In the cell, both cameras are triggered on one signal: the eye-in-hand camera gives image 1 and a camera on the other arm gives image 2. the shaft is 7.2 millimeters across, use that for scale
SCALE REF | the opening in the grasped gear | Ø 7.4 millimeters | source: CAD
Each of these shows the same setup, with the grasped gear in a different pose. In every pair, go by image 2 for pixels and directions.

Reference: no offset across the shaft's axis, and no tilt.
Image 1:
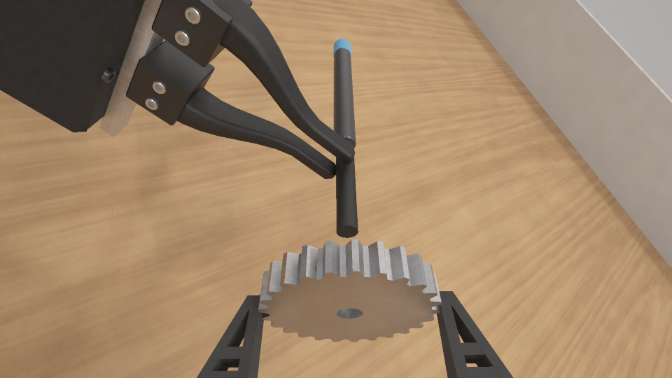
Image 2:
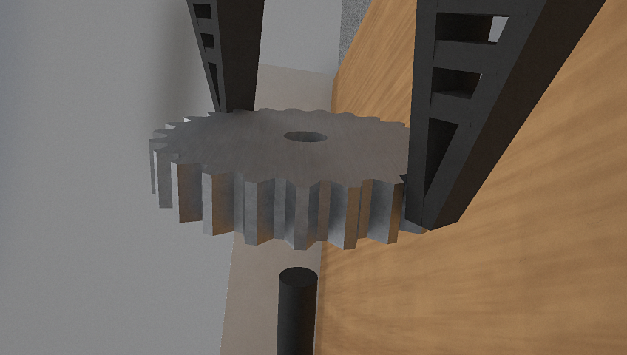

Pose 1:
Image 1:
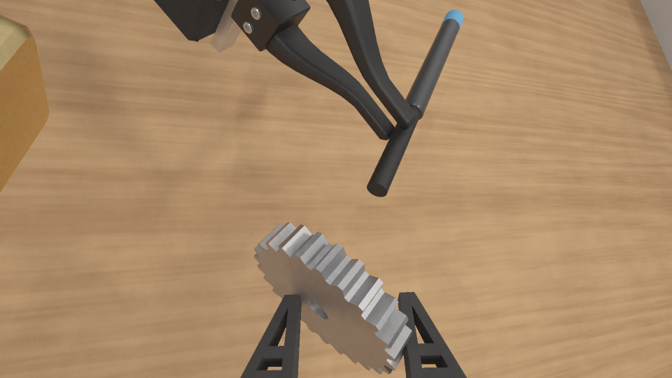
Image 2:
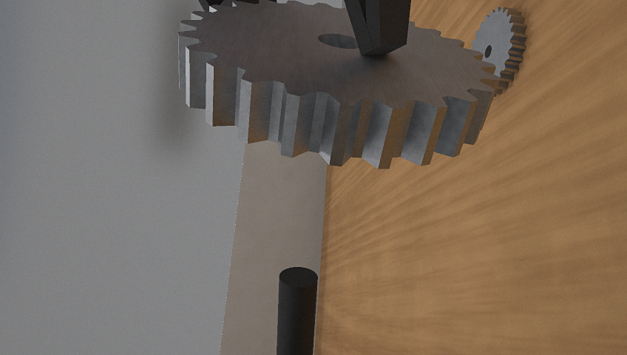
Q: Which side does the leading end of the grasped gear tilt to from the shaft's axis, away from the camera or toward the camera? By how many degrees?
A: away, 14°
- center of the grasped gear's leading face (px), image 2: (332, 89)
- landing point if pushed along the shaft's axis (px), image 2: (320, 269)
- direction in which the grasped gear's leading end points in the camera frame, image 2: [-0.13, 0.83, 0.53]
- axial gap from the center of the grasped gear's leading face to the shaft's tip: 3.44 cm

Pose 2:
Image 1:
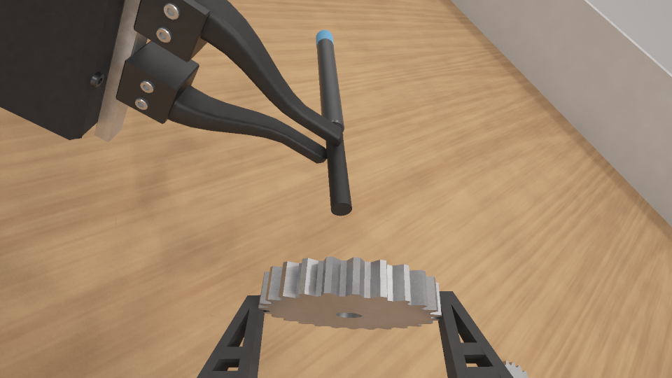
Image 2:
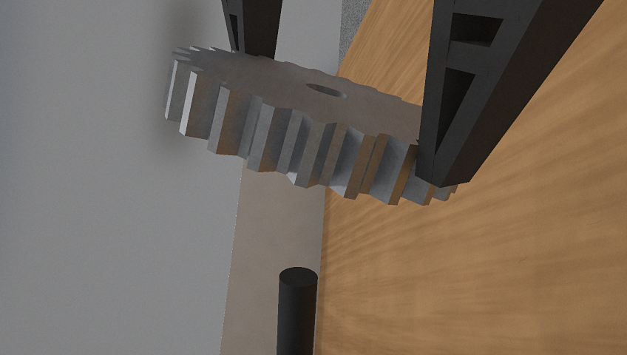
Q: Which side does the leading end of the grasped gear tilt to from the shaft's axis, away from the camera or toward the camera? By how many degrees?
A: away, 1°
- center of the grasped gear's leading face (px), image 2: (313, 137)
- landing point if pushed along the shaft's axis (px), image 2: (305, 273)
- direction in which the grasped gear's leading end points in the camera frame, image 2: [-0.28, 0.91, 0.32]
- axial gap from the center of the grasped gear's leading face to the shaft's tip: 2.64 cm

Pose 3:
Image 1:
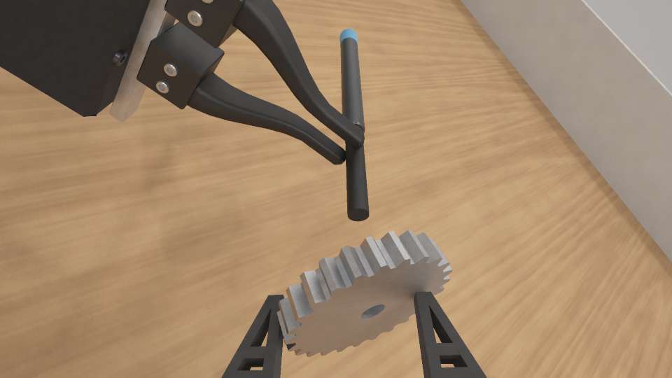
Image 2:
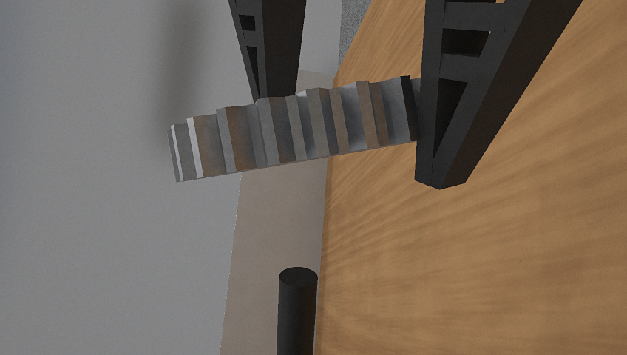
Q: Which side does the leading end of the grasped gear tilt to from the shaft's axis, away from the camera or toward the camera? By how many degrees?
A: toward, 17°
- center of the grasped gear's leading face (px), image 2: (322, 157)
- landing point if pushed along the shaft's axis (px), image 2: (315, 272)
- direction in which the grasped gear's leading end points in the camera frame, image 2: [0.17, 0.98, 0.03]
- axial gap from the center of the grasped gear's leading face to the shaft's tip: 2.27 cm
